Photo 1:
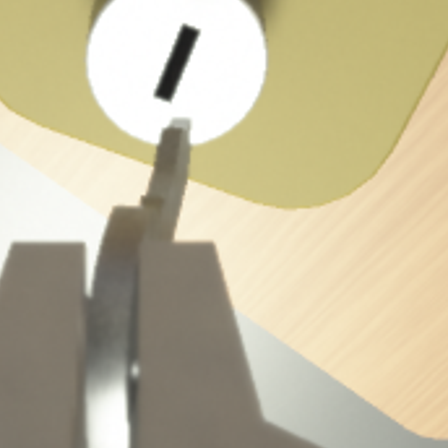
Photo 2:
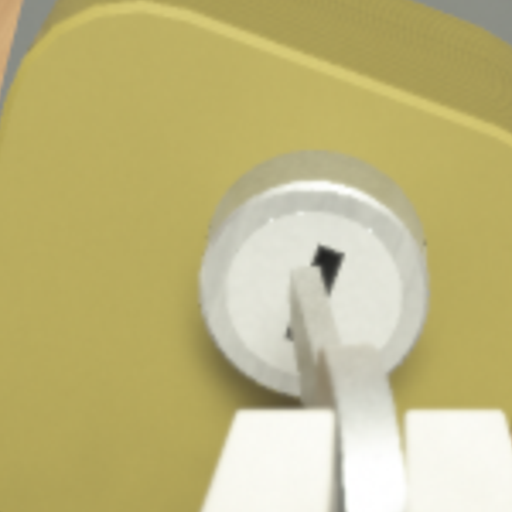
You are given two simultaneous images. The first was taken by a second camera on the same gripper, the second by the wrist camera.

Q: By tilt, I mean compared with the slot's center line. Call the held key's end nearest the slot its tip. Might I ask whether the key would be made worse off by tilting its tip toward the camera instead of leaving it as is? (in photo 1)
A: Yes
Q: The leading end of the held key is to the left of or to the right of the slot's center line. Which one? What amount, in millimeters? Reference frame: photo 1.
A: right, 0.5 mm
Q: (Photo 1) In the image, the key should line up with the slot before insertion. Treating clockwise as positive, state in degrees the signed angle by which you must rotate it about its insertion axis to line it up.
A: +20.9°
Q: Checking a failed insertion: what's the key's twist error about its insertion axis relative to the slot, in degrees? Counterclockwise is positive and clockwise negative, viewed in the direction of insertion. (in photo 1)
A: 20.9°
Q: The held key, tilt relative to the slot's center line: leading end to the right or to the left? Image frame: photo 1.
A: right
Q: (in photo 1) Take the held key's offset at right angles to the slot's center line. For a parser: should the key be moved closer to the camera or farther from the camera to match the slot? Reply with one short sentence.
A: It should be moved closer to the camera.
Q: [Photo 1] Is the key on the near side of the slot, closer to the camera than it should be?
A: No
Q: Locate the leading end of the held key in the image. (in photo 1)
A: (181, 127)
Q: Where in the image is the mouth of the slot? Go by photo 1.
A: (176, 63)
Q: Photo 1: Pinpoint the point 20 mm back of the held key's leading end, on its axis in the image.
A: (154, 231)
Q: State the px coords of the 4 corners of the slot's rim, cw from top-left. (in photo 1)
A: (181, 21), (203, 29), (171, 104), (150, 97)
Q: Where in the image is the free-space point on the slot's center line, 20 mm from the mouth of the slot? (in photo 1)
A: (176, 148)
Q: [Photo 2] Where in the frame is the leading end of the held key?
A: (302, 306)
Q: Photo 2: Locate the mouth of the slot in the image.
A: (314, 296)
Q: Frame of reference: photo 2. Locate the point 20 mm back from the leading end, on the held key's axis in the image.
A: (330, 410)
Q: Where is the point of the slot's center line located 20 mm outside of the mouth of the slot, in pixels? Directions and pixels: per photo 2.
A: (307, 403)
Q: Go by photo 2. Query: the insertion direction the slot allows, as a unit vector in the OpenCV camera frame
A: [-0.02, -0.56, 0.83]
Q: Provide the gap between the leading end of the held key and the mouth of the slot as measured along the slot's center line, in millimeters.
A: 9.2 mm
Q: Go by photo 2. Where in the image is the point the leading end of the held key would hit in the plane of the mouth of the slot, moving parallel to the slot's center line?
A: (305, 262)
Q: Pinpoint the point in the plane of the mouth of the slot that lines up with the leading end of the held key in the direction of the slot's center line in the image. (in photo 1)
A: (181, 90)
